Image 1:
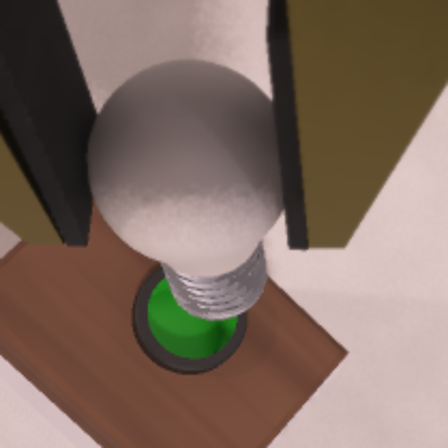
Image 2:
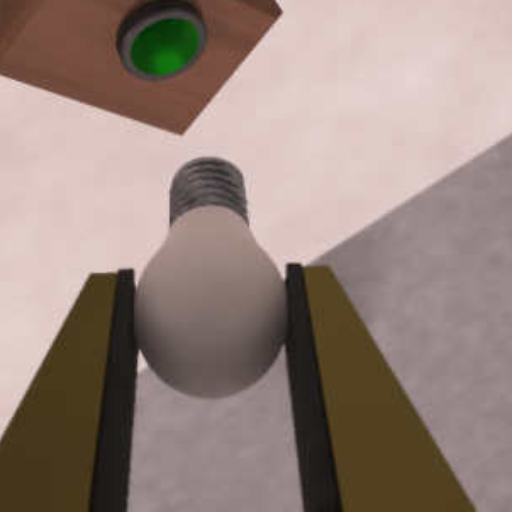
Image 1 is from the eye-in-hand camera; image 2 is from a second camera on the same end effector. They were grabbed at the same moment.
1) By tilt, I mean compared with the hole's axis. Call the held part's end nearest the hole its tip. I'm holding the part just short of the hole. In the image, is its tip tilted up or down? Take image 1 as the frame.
Down

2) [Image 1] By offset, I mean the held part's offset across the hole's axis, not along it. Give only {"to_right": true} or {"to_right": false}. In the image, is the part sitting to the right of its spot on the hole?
{"to_right": false}

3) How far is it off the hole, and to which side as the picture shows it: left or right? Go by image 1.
2.6 mm to the left

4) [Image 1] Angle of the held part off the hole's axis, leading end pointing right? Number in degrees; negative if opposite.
18

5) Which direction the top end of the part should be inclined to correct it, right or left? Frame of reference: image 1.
It should be inclined to the right.

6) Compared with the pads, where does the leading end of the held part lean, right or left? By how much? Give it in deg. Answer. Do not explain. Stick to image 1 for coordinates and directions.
0°

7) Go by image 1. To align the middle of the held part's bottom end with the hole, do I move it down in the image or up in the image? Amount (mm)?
Up, 2.1 mm

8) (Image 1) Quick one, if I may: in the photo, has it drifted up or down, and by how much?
Down, 2.1 mm
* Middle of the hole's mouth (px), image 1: [192, 313]
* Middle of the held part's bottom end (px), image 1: [218, 276]
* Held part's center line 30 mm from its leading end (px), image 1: [184, 135]
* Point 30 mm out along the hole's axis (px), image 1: [238, 262]
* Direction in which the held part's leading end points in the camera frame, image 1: [-0.01, 0.40, 0.91]
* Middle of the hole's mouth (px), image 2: [165, 47]
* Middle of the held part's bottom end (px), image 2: [208, 186]
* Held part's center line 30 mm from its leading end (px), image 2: [211, 342]
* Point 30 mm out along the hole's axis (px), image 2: [221, 168]
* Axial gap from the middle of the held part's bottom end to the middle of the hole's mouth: 30.9 mm
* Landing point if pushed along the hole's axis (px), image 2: [152, 59]
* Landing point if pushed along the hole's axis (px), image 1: [174, 327]
